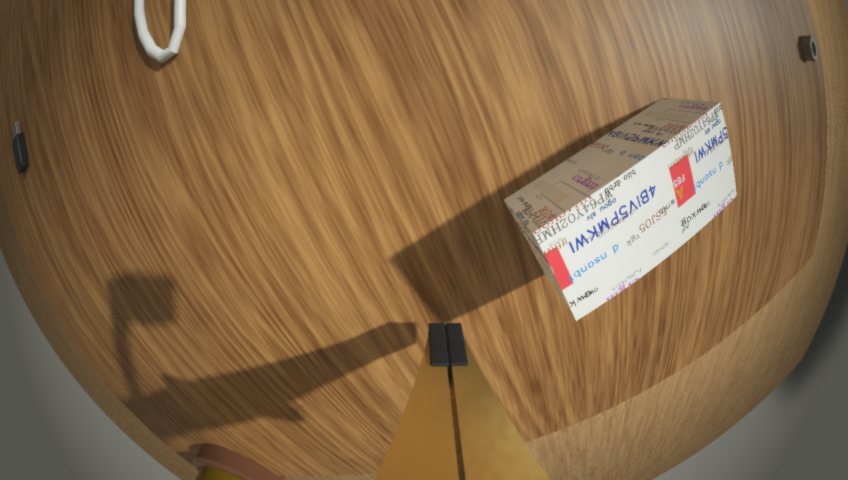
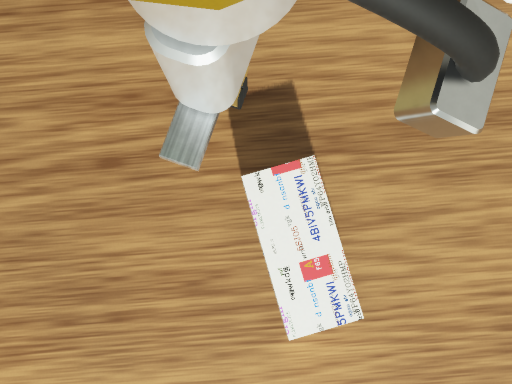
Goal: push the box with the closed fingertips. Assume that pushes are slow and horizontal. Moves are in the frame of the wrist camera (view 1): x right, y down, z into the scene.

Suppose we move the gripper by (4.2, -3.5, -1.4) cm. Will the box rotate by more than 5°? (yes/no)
no

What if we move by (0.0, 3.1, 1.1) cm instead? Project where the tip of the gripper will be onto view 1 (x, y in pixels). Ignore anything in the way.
(441, 393)

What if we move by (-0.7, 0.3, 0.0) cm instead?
(423, 342)

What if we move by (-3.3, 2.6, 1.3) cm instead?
(365, 379)

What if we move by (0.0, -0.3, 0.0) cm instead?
(444, 328)
